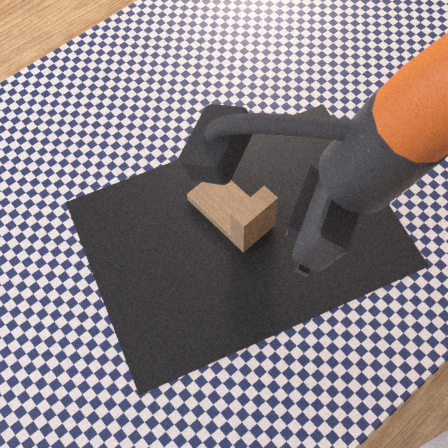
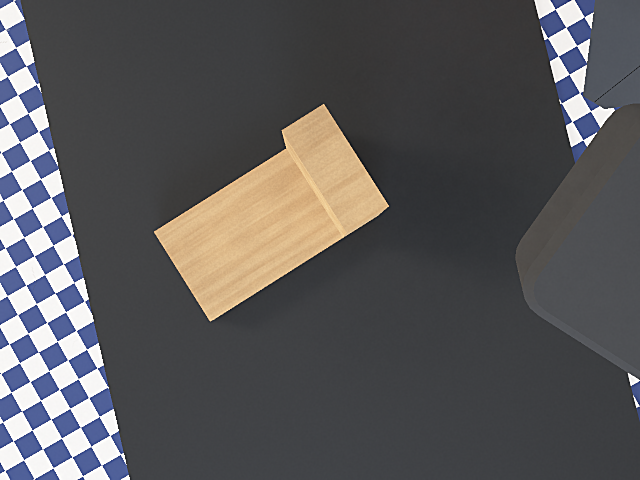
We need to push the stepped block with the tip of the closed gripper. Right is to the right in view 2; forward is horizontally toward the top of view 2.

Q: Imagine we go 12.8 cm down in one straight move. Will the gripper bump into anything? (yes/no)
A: no
